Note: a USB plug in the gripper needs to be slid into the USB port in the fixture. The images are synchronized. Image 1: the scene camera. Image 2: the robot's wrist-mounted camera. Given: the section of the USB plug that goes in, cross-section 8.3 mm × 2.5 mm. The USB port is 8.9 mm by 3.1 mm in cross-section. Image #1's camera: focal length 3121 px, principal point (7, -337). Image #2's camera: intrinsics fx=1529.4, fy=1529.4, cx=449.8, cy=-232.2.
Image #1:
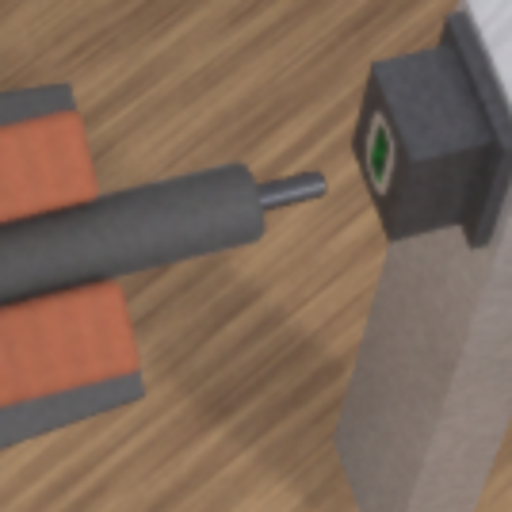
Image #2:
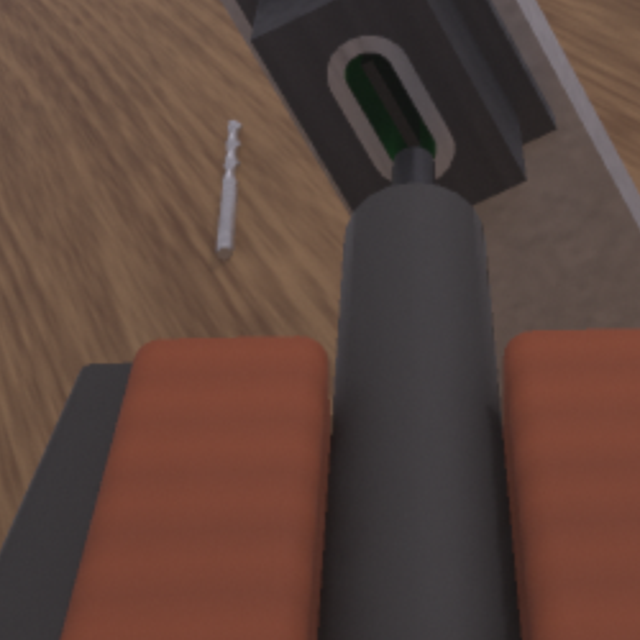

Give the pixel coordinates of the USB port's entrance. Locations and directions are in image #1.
(380, 153)
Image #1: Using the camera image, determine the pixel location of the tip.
(316, 183)
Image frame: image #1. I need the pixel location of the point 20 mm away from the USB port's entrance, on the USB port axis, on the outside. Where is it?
(180, 203)
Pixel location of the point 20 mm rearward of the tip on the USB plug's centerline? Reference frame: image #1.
(116, 233)
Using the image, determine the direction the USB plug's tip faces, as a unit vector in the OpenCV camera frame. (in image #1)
[0.96, -0.21, 0.19]
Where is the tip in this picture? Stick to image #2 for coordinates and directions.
(414, 207)
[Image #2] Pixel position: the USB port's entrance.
(391, 111)
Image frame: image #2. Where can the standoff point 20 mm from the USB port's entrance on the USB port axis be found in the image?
(387, 308)
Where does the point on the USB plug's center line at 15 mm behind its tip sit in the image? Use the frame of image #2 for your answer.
(416, 373)
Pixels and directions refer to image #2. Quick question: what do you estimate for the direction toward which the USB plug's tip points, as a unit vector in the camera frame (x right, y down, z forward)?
[-0.03, -0.27, 0.96]
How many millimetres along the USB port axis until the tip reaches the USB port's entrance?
6.1 mm
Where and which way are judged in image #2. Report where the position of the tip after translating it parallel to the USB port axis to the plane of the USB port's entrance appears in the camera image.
(413, 154)
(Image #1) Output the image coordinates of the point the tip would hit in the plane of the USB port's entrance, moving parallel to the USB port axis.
(375, 168)
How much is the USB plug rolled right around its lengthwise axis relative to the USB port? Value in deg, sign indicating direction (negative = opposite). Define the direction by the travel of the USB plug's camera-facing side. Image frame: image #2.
27
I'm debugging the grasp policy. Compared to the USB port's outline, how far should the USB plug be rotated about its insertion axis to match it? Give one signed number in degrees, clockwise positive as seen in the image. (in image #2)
-27°
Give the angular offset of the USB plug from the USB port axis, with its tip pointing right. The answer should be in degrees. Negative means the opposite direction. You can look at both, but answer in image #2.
0
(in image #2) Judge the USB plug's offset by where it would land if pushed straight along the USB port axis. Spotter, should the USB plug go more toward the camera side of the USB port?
Yes
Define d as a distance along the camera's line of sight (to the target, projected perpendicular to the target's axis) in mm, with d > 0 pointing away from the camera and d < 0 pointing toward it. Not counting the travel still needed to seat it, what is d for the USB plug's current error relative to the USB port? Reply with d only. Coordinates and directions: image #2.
3.0
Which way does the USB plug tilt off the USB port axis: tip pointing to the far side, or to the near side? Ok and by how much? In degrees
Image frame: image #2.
0 deg
